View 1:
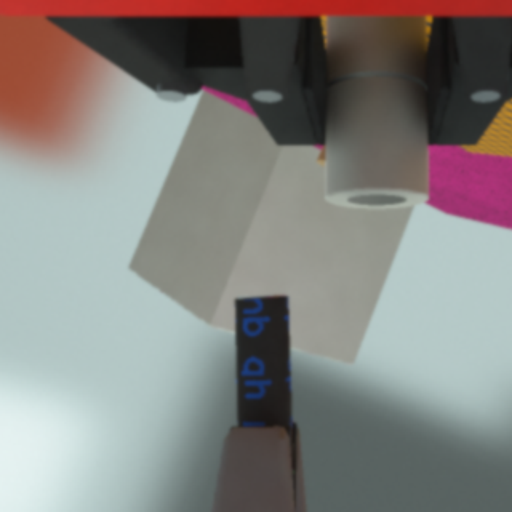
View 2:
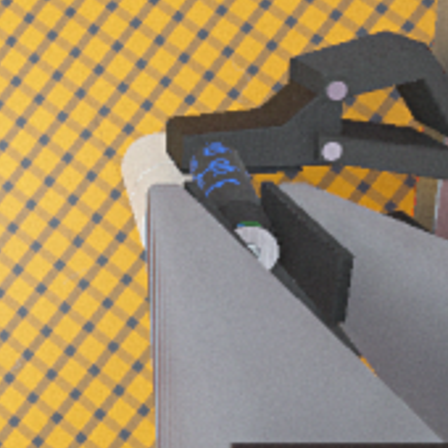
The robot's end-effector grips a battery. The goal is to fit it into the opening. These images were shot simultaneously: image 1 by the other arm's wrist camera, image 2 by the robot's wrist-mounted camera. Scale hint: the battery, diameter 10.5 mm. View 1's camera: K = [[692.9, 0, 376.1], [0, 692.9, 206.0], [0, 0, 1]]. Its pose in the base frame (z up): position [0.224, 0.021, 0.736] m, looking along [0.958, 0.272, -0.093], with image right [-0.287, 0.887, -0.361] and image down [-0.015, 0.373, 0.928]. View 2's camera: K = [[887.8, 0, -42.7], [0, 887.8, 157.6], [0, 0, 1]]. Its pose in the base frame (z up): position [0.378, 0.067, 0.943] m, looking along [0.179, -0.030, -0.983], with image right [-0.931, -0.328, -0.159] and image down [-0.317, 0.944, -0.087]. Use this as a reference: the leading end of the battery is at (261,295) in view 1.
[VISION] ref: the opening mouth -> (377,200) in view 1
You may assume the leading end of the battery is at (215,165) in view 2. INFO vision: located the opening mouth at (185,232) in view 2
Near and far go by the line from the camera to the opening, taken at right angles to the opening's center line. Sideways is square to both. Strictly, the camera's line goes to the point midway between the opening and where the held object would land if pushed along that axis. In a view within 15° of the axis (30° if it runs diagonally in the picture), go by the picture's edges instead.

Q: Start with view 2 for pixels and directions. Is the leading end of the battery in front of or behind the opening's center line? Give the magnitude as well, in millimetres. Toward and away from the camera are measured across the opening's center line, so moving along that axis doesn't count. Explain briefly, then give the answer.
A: View 2: tip at (215,165), opening at (185,232)
View 1: tip at (261,295), opening at (377,200)
Let g be the gap along the axis, d the offset away from view 2's camera, and s the offset to the right in view 2
s ≈ 12.6 mm
In view 2 it looks -10.7 mm out along the axis: 0.39 g + 0.92 d - 0.07 s = -10.7
In view 1 it looks 18.7 mm out along the axis: 0.98 g - 0.08 d - 0.16 s = 18.7
Solving: g = 19.6 mm, d = -19.0 mm
Answer: 19.0 mm in front
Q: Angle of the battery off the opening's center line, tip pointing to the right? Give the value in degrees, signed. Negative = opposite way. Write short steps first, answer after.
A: Tip at (215,165)
30 mm back along its center line: (236,219)
If it were straight, that would be at (246,213)
The difference has a component of 12.0 px to the left
At about 5.7 px/mm, that's 12.0 / 5.7 = 2.1 mm
Its tail end leans asin(2.1 / 30) = 4° that way, so its tip points to the right
Answer: 4
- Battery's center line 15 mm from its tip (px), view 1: (263,373)
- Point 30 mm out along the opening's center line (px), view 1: (377,350)
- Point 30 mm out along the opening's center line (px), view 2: (208,284)
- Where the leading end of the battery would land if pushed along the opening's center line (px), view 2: (199,141)
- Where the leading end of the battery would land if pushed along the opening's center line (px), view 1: (264,198)
